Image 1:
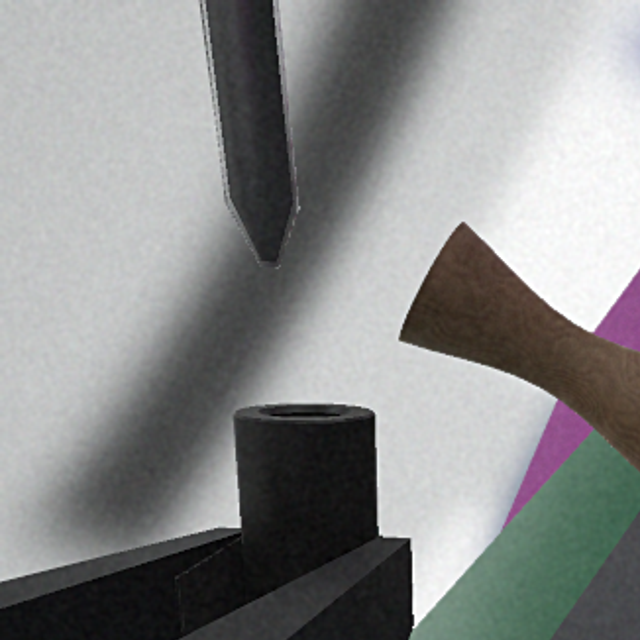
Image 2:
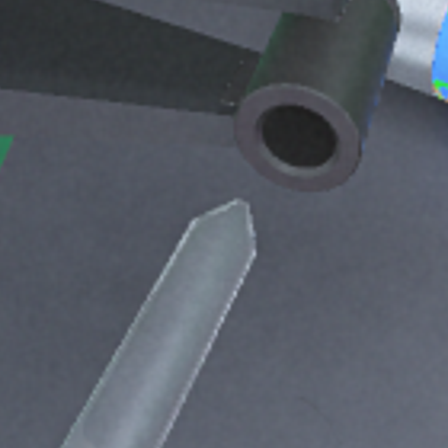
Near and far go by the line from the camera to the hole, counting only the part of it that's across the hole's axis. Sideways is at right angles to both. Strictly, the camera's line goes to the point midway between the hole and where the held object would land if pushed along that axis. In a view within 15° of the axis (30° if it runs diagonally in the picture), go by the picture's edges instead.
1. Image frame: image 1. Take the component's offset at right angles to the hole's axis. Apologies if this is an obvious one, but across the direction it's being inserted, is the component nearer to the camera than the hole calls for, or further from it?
nearer
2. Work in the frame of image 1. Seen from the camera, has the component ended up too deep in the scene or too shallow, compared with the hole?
Too shallow
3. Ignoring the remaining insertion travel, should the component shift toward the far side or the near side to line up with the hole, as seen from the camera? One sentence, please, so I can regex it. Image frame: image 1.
It should shift toward the far side.
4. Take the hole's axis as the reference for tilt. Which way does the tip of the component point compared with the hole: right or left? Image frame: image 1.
Right
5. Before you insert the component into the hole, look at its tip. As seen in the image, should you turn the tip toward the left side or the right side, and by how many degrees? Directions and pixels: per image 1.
The left side, 2.9 degrees
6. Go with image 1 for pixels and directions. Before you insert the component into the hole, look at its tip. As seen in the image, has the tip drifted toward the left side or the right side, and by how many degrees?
The right side, 2.9 degrees
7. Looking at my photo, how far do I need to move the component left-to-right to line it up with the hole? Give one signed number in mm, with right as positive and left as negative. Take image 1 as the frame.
+4 mm
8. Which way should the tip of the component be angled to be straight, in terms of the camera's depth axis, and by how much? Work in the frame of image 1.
Toward the camera, 2.0°
